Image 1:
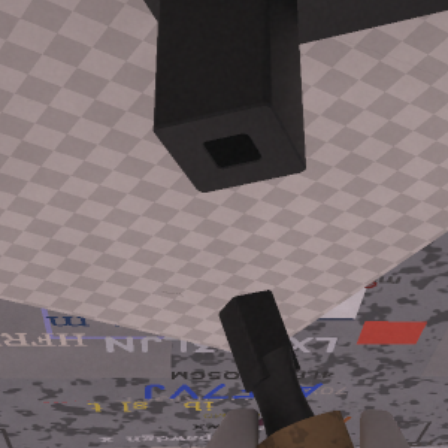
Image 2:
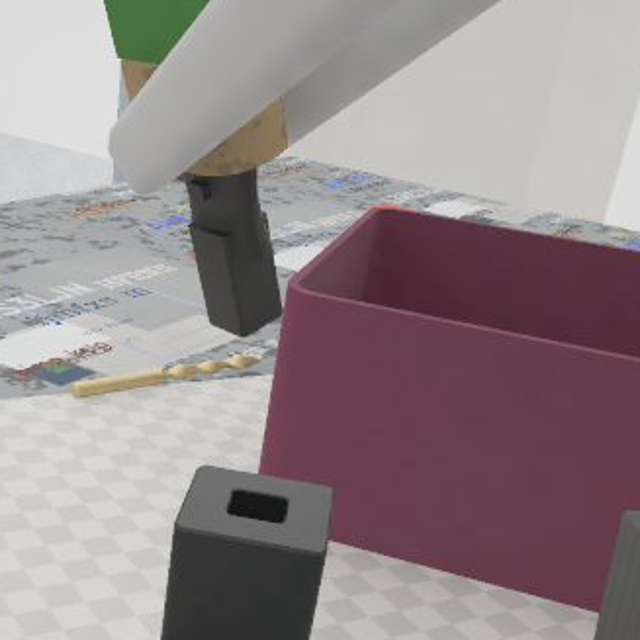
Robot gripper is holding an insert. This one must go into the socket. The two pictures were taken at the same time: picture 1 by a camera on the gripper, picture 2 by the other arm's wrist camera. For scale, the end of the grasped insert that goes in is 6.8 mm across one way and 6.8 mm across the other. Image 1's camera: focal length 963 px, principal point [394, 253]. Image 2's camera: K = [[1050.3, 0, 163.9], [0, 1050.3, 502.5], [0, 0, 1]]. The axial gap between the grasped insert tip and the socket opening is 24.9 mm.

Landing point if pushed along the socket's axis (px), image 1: [242, 169]

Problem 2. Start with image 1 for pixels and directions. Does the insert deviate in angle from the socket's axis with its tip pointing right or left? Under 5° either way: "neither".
Left

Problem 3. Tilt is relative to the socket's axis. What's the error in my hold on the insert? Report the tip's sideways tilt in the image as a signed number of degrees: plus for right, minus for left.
-18.2°
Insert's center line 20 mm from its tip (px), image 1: [288, 423]
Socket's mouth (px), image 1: [232, 151]
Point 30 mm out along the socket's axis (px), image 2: [293, 285]
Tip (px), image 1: [244, 301]
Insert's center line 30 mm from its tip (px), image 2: [198, 71]
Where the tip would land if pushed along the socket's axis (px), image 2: [221, 498]
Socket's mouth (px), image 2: [258, 505]
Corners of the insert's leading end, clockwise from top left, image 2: [207, 324], [248, 299], [285, 314], [243, 339]
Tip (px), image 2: [246, 319]

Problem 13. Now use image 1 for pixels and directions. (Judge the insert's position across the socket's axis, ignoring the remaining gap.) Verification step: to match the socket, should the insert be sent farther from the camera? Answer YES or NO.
NO

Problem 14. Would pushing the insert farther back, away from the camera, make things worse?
Yes

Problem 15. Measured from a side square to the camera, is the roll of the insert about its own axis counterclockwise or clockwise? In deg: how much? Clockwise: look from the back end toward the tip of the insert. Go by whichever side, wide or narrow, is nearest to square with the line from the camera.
Clockwise, 28.4°
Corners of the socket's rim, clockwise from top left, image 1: [201, 143], [246, 133], [262, 160], [219, 169]

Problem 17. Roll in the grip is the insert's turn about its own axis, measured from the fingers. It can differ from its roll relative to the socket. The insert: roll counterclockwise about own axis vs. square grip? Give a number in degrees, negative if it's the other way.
-26.2

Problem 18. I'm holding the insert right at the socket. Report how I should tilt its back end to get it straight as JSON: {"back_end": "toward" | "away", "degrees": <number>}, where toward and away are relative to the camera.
{"back_end": "toward", "degrees": 10.2}

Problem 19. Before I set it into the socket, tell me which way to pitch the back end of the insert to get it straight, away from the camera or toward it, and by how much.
Toward the camera by 10.2°
